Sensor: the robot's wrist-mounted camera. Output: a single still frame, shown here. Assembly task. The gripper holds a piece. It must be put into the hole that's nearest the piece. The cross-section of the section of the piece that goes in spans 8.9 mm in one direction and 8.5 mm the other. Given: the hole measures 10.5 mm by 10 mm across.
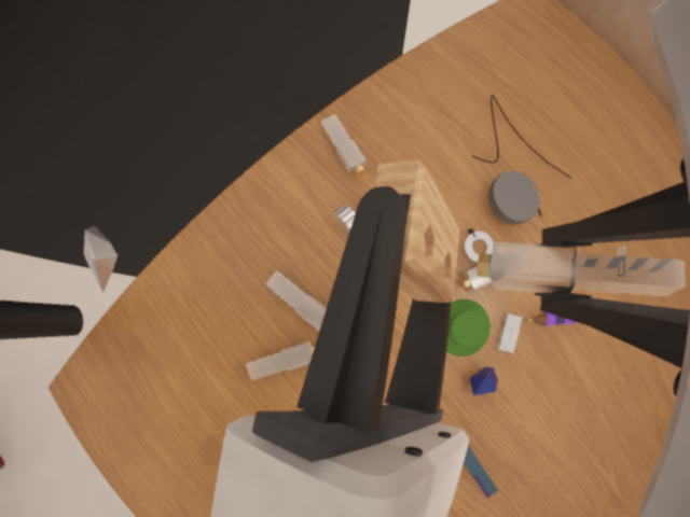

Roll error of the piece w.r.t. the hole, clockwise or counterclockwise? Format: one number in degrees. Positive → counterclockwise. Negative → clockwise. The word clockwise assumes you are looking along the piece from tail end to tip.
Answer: 5

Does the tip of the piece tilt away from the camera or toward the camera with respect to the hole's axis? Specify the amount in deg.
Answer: 1° away

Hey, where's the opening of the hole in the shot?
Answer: [448, 265]

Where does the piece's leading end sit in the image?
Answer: [478, 265]

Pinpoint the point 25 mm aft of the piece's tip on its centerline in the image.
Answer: [545, 270]

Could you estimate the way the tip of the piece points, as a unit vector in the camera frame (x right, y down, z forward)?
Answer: [-0.83, -0.06, 0.56]

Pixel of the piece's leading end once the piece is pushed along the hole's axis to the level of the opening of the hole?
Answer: [449, 264]
